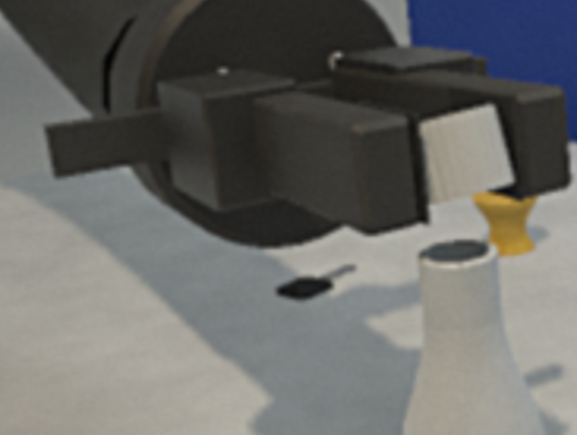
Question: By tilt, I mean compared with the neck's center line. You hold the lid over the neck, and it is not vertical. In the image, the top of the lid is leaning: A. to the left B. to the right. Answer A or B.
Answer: A
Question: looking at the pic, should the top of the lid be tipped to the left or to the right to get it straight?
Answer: right
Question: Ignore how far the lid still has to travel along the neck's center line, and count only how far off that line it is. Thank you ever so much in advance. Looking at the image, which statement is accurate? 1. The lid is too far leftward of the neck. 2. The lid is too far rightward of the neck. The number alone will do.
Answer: 2
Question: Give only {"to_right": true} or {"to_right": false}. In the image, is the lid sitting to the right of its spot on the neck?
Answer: {"to_right": true}
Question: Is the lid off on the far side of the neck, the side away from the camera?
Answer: Yes
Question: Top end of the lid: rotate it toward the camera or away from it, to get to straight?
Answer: Toward
